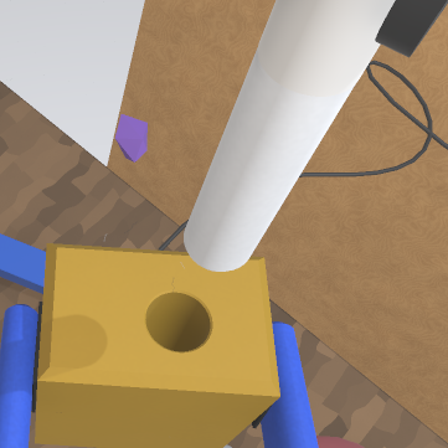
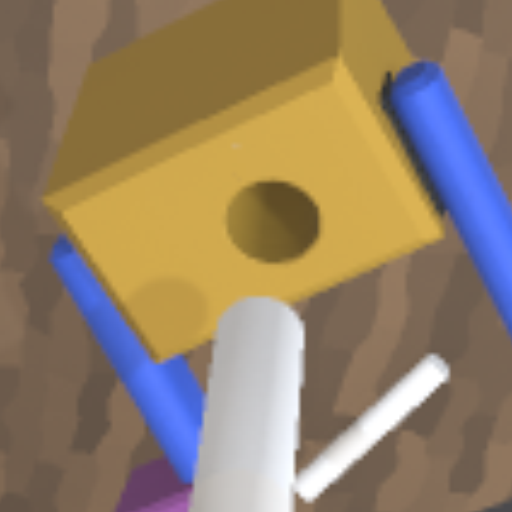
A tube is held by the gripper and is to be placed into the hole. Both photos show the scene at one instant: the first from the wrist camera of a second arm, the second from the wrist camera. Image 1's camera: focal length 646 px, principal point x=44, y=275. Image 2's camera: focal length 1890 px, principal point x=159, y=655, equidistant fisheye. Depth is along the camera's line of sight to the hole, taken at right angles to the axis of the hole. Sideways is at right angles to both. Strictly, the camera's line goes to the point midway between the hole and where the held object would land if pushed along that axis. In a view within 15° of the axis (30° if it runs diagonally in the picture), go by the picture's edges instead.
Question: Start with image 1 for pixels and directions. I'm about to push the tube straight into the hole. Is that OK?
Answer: Yes. It's lined up and straight, so guide it straight in.
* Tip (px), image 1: x=216, y=244
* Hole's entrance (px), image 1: x=178, y=320
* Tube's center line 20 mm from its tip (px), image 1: x=263, y=151
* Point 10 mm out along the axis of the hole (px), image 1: x=191, y=294
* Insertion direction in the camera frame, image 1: [-0.02, 0.47, 0.88]
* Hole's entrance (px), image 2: x=272, y=223
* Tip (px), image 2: x=260, y=330
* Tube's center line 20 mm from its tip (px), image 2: x=249, y=432
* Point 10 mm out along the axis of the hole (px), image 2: x=267, y=263
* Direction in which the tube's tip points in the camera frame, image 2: [0.10, -0.65, 0.76]
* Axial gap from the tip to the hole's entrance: 25.2 mm
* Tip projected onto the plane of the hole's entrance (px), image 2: x=272, y=223
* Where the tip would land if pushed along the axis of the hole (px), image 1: x=178, y=320
